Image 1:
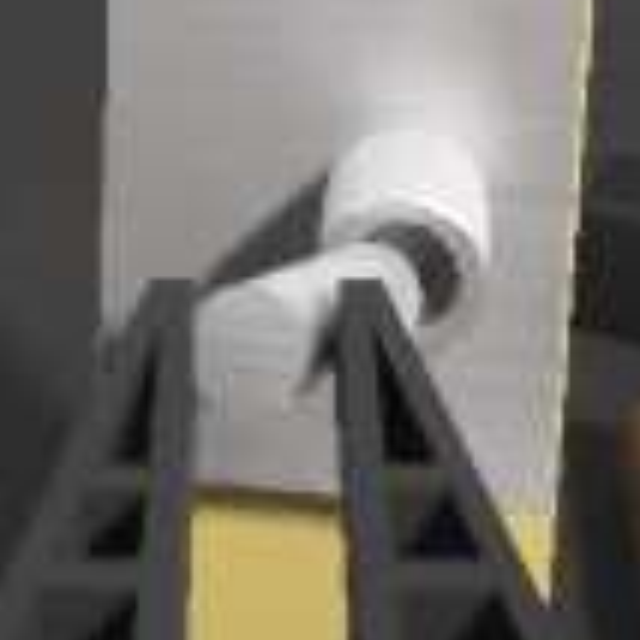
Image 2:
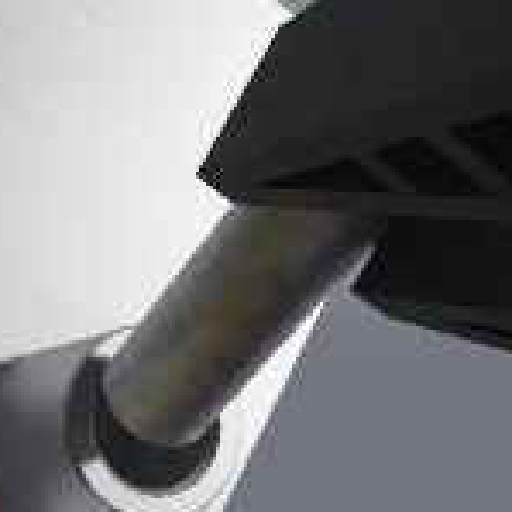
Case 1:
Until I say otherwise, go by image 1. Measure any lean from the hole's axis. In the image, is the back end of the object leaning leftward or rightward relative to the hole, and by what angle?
Leftward, 13°
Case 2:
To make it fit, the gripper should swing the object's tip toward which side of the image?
Left
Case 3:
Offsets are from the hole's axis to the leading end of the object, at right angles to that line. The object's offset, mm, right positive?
-3 mm
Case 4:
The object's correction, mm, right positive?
3 mm
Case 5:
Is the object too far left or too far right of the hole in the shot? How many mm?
Left, 3 mm
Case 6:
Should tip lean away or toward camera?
toward
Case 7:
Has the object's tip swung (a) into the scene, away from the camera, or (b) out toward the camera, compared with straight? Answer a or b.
a
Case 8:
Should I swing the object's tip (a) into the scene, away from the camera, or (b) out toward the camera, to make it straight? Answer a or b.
b
